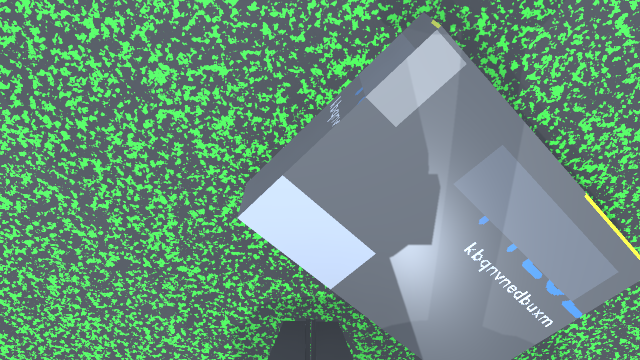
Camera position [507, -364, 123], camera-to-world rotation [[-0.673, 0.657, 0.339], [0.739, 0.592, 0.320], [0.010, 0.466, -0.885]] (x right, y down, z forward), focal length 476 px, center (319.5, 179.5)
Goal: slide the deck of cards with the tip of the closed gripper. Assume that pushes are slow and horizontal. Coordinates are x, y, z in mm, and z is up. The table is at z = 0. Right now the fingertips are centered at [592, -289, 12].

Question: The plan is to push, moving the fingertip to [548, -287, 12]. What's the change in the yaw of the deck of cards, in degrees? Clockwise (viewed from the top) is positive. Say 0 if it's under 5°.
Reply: 0
